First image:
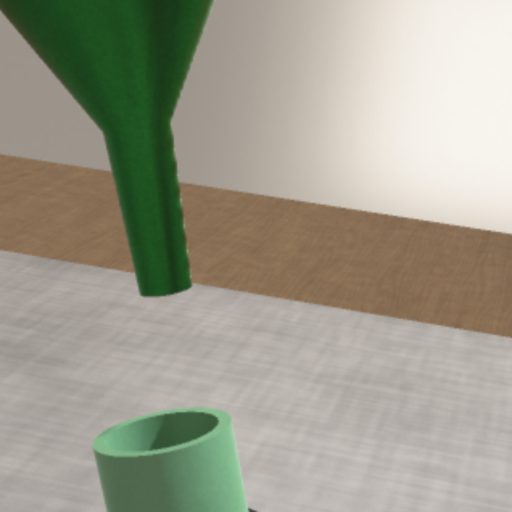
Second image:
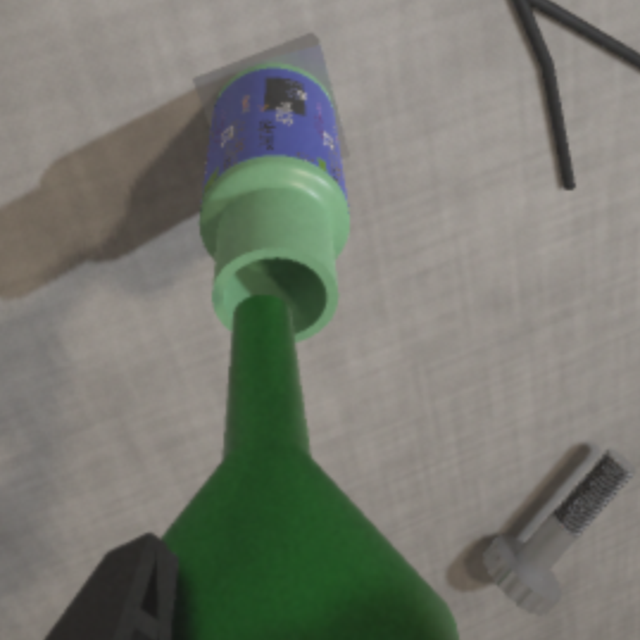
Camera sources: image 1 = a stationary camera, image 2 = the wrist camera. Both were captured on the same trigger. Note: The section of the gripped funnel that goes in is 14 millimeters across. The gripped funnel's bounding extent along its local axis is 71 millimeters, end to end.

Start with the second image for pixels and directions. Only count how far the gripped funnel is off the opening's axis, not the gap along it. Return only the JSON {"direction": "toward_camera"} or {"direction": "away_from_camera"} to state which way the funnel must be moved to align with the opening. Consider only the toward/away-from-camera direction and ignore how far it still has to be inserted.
{"direction": "away_from_camera"}
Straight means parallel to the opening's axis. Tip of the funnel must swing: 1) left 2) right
2
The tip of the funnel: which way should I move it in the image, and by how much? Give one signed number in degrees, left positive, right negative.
-2°
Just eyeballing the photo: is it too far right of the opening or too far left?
It's too far left.
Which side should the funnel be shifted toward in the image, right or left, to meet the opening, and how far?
Right, 3 mm
